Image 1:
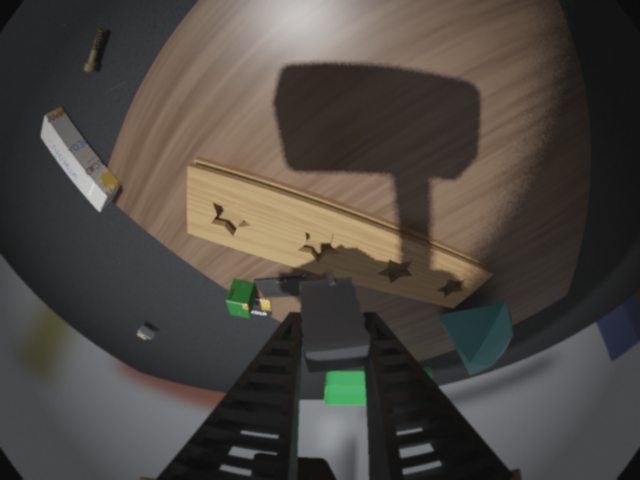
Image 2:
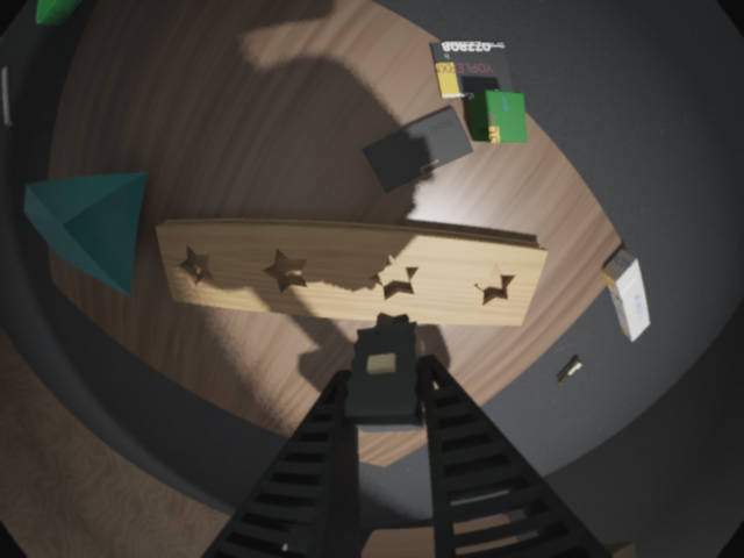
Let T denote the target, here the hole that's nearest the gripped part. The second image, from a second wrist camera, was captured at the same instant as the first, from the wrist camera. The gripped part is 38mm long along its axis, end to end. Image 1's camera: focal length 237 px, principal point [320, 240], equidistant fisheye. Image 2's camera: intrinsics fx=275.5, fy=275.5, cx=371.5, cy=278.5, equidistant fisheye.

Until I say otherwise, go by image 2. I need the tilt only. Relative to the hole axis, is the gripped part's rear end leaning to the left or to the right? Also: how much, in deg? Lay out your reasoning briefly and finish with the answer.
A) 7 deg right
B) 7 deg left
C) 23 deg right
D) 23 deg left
Tip at [392, 323]
30 mm back along its center line: [387, 400]
If it were straight, that would be at [399, 389]
The difference has a component of 13.6 px to the left
At about 3.55 px/mm, that's 13.6 / 3.55 = 3.8 mm
Its rear end leans asin(3.8 / 30) = 7° that way, so its tip points to the right
Answer: B
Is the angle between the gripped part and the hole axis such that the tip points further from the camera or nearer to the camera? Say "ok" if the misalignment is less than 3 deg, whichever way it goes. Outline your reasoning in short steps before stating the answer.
Tip at [392, 323]
30 mm back along its center line: [387, 400]
If it were straight, that would be at [399, 389]
The difference has a component of 12.3 px further from the camera
At about 2.1 px/mm, that's 12.3 / 2.1 = 5.9 mm
Its rear end leans asin(5.9 / 30) = 11° that way, so its tip points nearer to the camera
Answer: Nearer
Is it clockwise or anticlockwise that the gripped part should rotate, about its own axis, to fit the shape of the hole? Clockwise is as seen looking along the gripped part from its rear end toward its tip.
Clockwise
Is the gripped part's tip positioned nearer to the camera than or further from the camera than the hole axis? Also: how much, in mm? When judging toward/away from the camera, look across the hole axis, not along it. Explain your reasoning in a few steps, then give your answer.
Image 2: tip at [392, 323], hole at [395, 279]
Image 1: tip at [324, 281], hole at [318, 247]
Let g be the gap along the axis, d the offset away from image 2's camera, and s the offset to the right in image 2
s ≈ -3.2 mm
In image 2 it looks 15.4 mm out along the axis: 0.48 g + 0.88 d + 0.03 s = 15.4
In image 1 it looks 14.2 mm out along the axis: 0.7 g - 0.71 d - 0.05 s = 14.2
Solving: g = 24.4 mm, d = 4.3 mm
Answer: Further, 4.3 mm
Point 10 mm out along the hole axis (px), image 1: [317, 261]
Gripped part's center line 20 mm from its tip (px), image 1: [330, 318]
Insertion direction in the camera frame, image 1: [0.06, -0.67, 0.74]
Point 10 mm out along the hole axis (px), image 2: [397, 291]
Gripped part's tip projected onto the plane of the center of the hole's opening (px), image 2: [389, 289]
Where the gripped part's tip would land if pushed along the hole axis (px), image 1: [326, 241]
